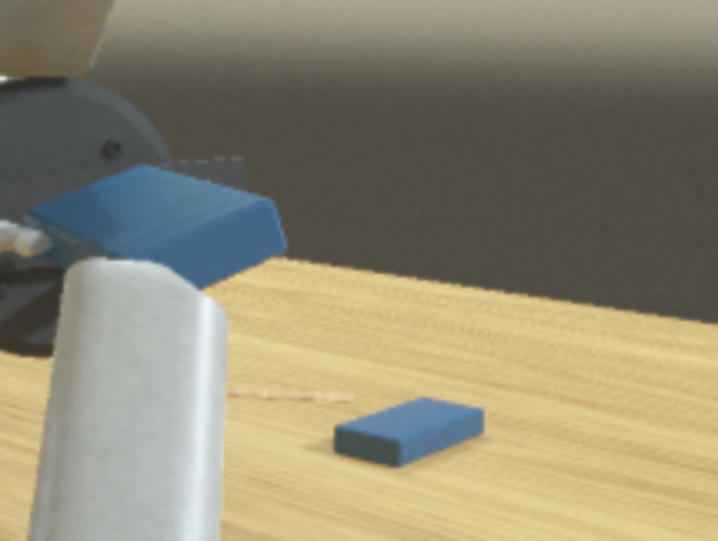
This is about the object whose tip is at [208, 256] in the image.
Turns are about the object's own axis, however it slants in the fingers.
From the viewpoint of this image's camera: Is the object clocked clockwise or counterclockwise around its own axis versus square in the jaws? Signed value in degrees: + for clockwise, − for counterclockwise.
-16
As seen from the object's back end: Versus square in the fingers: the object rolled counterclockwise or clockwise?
Clockwise
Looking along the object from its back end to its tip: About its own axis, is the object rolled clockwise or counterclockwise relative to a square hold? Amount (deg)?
16 degrees clockwise
